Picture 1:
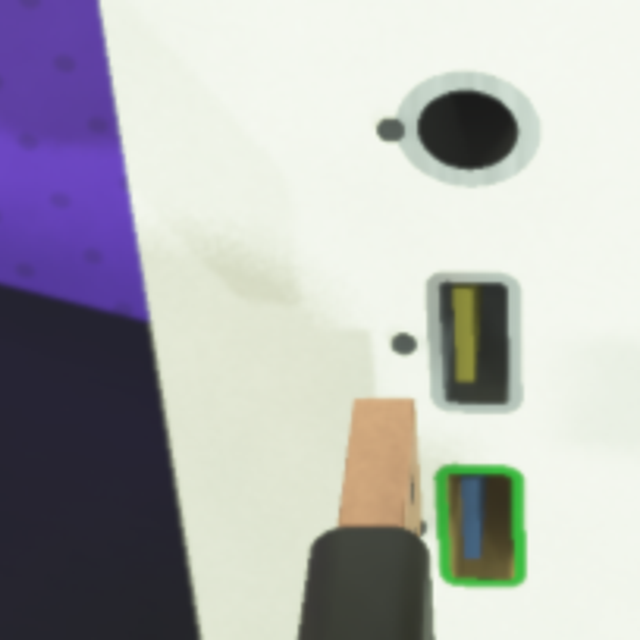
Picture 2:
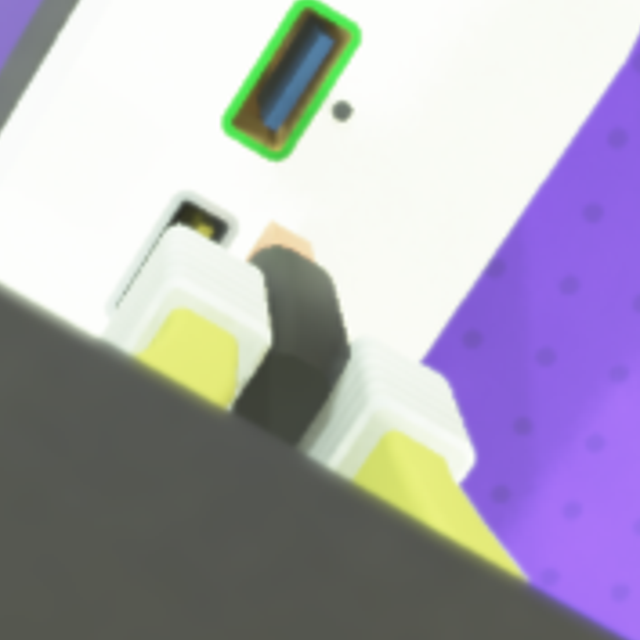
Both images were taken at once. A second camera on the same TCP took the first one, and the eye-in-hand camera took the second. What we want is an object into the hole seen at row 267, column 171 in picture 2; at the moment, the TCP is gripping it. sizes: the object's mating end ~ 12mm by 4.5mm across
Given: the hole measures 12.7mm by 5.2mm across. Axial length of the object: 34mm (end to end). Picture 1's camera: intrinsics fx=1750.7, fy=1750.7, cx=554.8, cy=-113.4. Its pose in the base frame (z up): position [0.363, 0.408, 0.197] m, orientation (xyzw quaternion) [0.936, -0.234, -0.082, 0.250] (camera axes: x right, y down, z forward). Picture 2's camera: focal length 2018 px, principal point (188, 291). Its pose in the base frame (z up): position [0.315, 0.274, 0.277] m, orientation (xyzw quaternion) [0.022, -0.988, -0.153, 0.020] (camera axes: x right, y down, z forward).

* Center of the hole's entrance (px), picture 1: (475, 344)
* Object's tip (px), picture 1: (388, 453)
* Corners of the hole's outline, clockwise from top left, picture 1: (438, 280), (507, 282), (510, 404), (443, 403)
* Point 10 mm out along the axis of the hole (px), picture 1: (464, 447)
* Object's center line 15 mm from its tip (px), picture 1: (370, 631)
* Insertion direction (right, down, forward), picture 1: [0.04, -0.51, 0.86]
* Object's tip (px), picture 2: (255, 285)
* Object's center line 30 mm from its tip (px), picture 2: (268, 401)
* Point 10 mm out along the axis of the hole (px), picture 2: (174, 301)
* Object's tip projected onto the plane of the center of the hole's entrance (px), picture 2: (250, 262)
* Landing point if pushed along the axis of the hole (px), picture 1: (399, 381)

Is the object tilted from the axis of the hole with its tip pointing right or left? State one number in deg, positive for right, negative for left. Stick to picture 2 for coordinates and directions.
2

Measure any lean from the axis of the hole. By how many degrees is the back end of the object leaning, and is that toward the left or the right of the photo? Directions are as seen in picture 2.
2°, toward the left.

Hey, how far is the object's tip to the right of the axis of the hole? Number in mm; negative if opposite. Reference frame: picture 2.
7.2

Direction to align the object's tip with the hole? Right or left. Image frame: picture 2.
Left

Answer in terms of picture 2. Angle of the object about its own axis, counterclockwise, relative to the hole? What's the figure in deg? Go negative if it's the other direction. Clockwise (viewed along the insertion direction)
0

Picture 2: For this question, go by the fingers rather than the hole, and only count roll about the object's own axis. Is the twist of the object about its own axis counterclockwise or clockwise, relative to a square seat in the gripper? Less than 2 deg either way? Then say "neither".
neither

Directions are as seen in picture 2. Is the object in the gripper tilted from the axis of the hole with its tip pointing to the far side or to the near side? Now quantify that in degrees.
Far side, 1 deg

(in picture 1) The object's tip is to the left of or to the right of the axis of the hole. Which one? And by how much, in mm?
Left, 5.4 mm

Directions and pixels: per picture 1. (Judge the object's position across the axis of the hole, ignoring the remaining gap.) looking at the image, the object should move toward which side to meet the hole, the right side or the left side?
the right side
